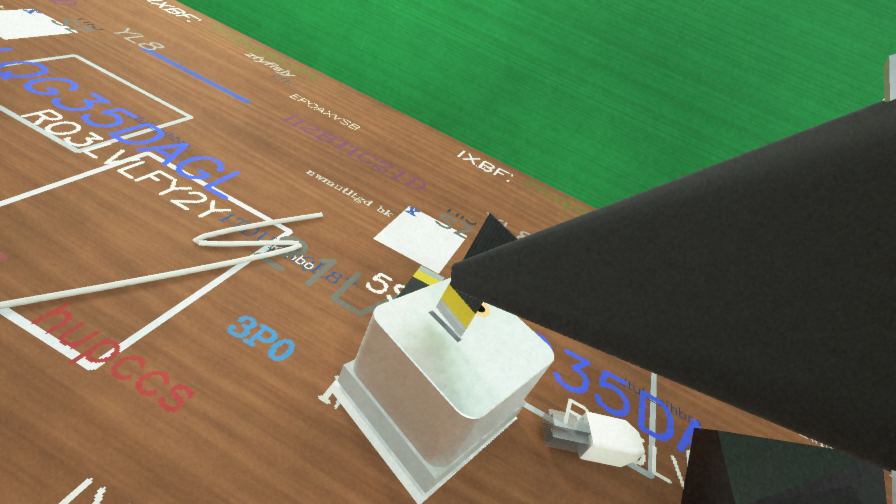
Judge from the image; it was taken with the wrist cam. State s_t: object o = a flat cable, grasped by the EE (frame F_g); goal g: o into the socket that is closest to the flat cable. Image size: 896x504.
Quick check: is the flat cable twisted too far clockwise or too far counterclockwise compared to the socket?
clockwise
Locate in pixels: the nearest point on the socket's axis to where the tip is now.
[449, 316]
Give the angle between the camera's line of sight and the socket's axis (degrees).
49
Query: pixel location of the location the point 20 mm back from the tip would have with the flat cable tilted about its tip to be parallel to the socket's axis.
[473, 274]
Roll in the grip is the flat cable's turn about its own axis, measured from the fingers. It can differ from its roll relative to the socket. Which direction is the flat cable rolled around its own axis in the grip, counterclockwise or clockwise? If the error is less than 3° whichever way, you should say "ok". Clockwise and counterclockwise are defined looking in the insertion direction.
Counterclockwise
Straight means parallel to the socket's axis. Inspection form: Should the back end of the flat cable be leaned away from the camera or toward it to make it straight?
The back end should be leaned 4° toward the camera.
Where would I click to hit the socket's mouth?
[445, 325]
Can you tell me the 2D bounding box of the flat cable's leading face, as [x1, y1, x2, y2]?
[435, 306, 462, 336]
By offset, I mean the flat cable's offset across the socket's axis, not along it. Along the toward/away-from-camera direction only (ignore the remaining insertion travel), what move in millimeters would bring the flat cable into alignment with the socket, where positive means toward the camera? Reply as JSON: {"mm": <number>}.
{"mm": -2}
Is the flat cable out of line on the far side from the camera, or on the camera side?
On the camera side, 2 mm.
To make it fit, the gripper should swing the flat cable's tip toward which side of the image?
Right
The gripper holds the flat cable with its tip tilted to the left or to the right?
The tip is tilted to the left.
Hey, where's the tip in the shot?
[448, 321]
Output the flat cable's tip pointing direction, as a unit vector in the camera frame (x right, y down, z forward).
[-0.42, 0.77, 0.49]
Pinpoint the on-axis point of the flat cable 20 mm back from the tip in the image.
[477, 273]
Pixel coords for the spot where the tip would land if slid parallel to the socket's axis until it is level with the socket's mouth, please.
[444, 329]
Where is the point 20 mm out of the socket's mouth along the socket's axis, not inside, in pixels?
[468, 279]
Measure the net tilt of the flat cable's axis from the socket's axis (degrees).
5
